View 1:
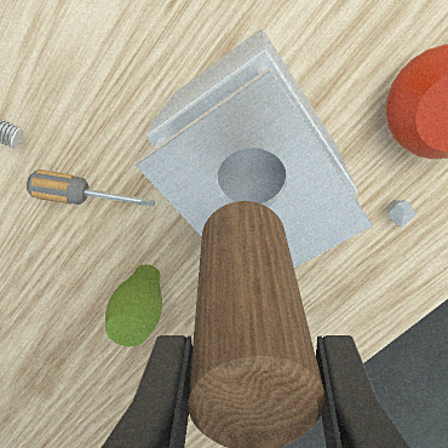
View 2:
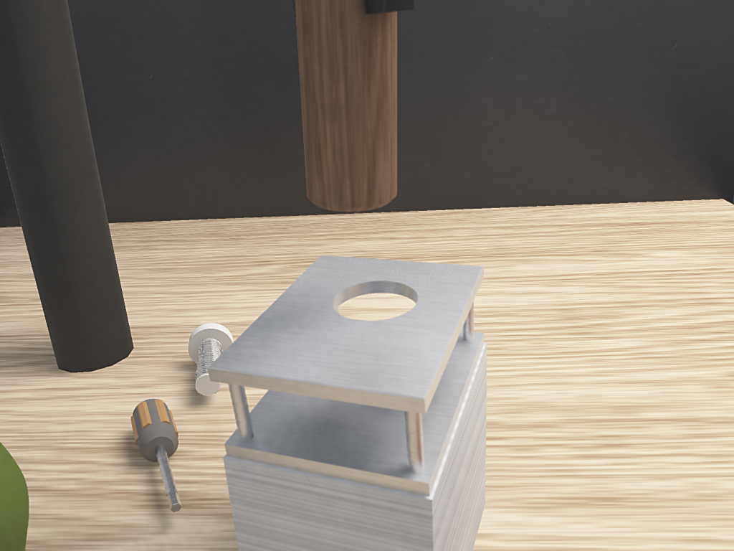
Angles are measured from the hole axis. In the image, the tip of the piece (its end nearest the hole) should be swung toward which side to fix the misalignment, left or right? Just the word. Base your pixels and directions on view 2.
right

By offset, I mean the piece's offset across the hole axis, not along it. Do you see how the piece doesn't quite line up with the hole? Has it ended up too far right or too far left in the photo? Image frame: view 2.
It's ended up too far left.

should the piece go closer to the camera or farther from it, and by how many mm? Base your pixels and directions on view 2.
closer to the camera, 1.9 mm

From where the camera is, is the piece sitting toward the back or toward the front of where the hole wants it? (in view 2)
back
